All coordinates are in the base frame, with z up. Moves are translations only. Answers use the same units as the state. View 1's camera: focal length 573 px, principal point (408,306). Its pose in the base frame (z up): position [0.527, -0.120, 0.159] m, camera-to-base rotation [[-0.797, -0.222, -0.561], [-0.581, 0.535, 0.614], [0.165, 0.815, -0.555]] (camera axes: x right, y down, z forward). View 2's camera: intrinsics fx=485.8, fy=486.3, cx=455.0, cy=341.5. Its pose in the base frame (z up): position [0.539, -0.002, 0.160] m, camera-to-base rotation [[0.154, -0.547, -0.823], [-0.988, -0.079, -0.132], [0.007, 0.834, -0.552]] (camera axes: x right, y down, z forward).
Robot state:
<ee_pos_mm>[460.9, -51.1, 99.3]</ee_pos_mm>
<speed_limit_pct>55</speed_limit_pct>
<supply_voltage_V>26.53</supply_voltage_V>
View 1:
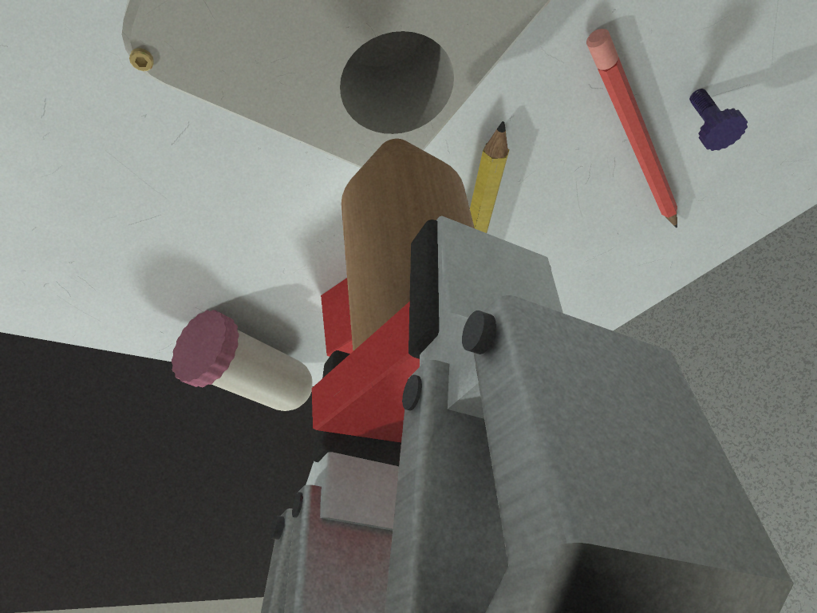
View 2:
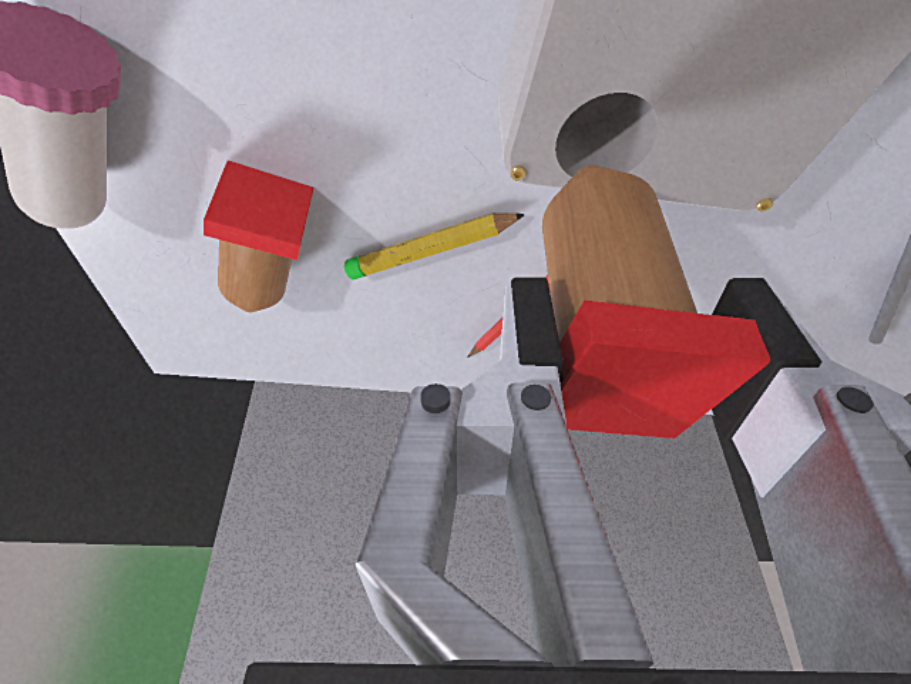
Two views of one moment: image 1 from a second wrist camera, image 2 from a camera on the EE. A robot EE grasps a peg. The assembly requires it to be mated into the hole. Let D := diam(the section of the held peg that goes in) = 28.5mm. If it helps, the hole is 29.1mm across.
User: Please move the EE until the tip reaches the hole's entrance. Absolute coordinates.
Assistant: [462.3, -58.5, 82.9]

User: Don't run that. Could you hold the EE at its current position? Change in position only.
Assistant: [0.0, 0.0, 0.0]
